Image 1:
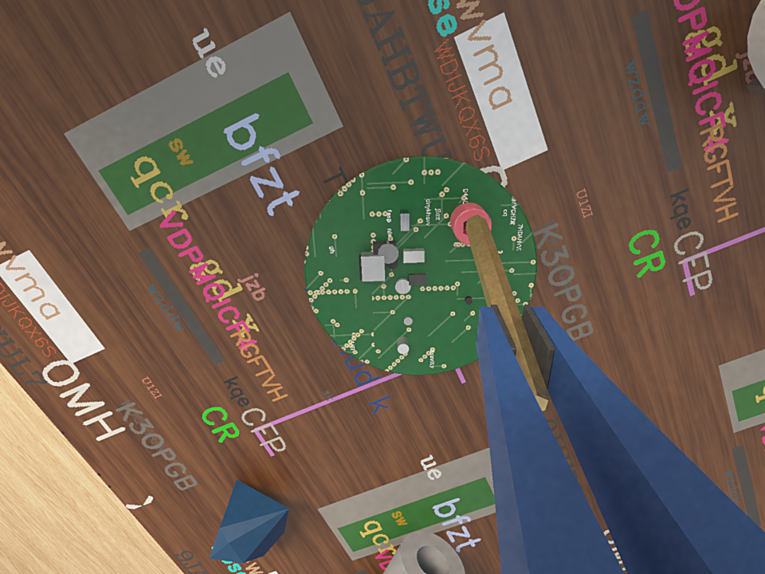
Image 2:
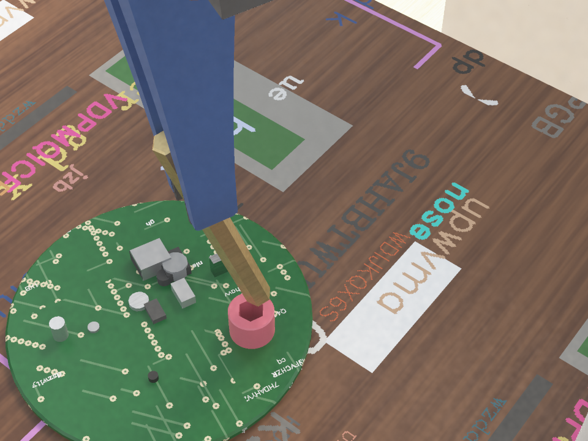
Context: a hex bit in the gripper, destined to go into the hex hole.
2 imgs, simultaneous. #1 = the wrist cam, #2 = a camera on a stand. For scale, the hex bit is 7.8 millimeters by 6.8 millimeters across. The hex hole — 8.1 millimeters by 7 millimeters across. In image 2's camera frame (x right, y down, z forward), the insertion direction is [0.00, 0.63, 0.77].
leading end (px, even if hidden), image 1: (475, 223)
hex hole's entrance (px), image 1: (472, 227)
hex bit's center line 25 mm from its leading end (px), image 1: (488, 264)
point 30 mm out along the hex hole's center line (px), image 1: (490, 253)
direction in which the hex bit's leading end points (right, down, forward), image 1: [-0.01, -0.61, 0.79]
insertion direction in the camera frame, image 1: [0.00, -0.38, 0.93]
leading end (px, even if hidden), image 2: (259, 295)
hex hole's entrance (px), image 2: (251, 310)
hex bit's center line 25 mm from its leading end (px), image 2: (234, 254)
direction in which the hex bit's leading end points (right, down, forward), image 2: [0.24, 0.51, 0.83]
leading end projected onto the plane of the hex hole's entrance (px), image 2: (259, 305)
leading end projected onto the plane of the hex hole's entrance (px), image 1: (472, 219)

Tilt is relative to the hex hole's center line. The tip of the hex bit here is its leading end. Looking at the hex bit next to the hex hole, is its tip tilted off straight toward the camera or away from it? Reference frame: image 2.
Its tip is tilted off away from the camera.

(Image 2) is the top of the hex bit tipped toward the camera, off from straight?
yes

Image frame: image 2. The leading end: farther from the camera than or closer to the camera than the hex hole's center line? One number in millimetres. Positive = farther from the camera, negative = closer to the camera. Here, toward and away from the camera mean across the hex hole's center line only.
1

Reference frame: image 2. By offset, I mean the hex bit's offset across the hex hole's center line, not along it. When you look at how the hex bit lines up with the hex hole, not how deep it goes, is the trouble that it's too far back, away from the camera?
Yes

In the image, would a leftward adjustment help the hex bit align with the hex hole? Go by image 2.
Yes

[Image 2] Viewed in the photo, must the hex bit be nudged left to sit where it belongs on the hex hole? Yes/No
Yes

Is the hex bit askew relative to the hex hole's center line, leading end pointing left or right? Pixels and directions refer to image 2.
right

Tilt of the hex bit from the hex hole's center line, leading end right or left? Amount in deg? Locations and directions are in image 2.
14° right
